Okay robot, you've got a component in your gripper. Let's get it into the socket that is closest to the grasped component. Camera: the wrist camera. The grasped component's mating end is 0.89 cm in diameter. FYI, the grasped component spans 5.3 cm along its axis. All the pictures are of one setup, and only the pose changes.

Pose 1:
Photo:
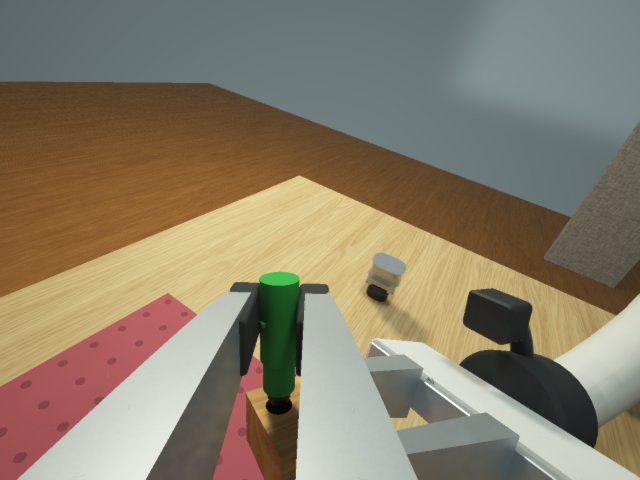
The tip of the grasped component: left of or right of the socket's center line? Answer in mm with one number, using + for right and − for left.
0.0
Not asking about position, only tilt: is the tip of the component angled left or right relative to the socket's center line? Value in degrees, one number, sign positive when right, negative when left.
0.0
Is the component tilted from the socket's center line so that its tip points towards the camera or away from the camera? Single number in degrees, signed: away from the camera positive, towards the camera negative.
0.0
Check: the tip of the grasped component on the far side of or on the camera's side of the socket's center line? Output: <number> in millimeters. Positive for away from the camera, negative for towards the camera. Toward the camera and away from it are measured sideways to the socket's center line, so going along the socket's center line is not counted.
0.0
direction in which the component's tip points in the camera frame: [-0.03, 0.98, 0.21]

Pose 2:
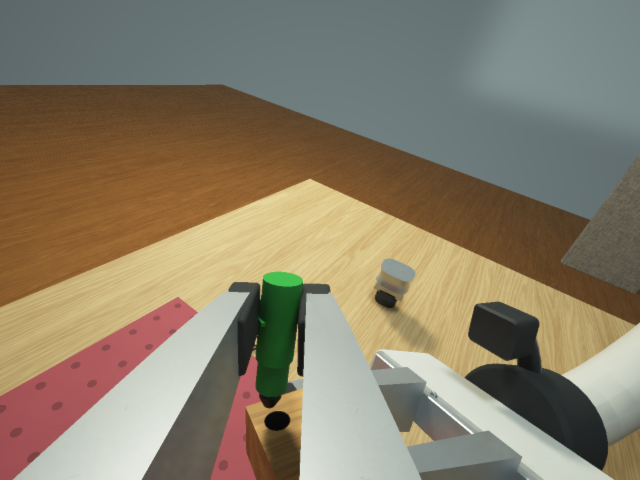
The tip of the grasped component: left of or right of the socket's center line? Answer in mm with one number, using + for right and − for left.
-3.2
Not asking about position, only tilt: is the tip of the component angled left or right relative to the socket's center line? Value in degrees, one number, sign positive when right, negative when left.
-5.6
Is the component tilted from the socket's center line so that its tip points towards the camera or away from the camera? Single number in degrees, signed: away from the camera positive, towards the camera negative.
+0.9
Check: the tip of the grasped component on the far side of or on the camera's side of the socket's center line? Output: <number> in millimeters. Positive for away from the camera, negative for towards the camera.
+0.5
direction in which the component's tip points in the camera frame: [-0.12, 0.97, 0.21]

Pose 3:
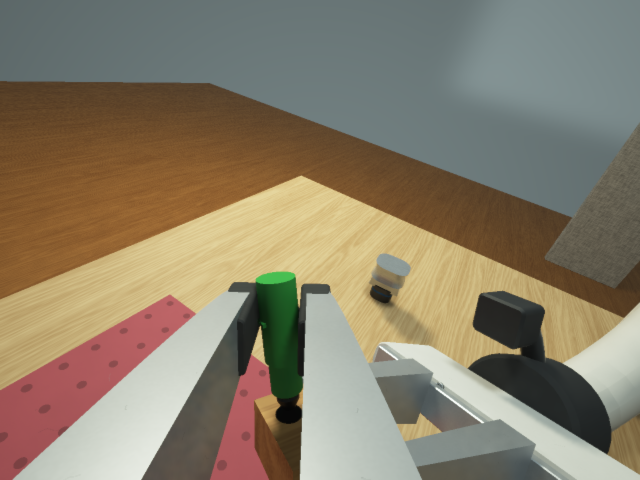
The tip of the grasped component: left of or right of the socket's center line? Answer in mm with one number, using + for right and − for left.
0.0
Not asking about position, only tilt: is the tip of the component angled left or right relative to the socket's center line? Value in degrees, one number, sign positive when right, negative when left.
+5.9
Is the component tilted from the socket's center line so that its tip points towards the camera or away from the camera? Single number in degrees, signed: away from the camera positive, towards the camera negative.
-2.6
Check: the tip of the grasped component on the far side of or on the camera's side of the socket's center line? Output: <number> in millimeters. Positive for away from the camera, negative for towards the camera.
+3.1
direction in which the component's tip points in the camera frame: [0.08, 0.98, 0.17]
